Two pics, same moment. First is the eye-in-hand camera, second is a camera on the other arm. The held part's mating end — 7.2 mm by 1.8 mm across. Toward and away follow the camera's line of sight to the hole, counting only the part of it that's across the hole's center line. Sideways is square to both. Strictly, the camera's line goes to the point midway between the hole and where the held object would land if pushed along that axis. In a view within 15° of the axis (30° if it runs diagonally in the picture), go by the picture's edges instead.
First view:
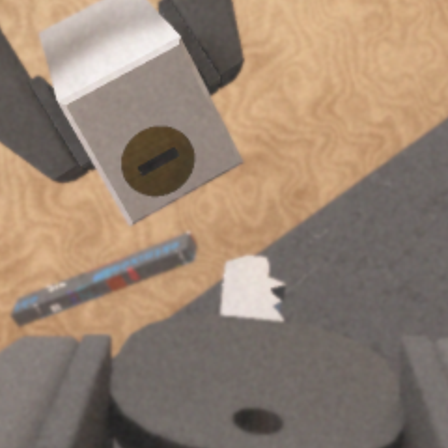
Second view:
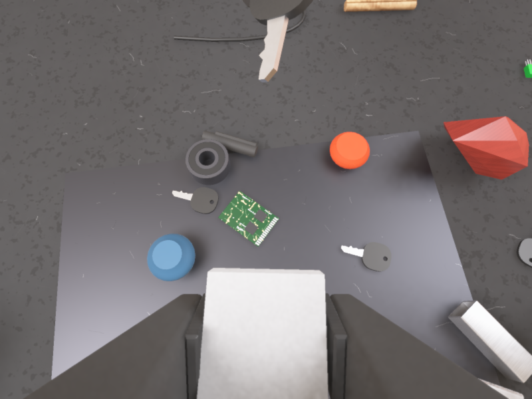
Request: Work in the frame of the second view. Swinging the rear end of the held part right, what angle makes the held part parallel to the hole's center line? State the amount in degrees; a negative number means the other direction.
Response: -10.6
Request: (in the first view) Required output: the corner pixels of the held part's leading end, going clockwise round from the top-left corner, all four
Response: (247, 255), (266, 257), (264, 272), (246, 270)
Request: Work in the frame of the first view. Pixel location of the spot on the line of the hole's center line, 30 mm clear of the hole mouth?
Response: (195, 233)
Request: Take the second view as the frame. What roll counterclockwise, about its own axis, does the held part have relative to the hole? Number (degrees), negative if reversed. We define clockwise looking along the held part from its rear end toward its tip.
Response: -32.3
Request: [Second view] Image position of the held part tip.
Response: (263, 80)
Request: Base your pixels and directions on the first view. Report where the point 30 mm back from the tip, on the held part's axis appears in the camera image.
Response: (255, 386)
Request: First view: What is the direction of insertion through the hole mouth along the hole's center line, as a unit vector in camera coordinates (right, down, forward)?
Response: [-0.27, -0.24, 0.93]
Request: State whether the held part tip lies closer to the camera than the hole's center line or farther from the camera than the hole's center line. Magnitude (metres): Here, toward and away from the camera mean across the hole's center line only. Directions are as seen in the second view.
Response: Closer, 0.0058 m
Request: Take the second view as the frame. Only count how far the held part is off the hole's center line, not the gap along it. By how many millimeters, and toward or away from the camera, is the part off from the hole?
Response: 5.8 mm toward the camera.
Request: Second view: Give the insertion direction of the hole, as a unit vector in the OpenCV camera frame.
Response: [-0.03, 0.95, -0.33]
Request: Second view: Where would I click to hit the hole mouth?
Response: (276, 277)
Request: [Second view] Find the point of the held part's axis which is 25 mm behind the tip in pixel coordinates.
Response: (281, 1)
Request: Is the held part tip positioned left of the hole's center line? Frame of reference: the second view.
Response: Yes
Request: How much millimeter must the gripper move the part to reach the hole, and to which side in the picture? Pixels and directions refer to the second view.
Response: 5.1 mm to the right
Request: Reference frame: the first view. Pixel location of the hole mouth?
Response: (158, 161)
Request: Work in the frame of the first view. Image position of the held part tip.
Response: (256, 263)
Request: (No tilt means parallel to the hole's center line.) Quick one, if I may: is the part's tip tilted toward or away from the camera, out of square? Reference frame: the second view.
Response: Away
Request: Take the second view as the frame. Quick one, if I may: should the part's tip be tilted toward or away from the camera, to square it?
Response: Toward
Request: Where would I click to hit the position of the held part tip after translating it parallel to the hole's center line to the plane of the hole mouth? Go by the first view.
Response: (166, 119)
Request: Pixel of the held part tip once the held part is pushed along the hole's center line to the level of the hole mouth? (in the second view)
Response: (255, 274)
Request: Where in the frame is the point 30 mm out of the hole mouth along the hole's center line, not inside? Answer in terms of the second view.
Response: (278, 169)
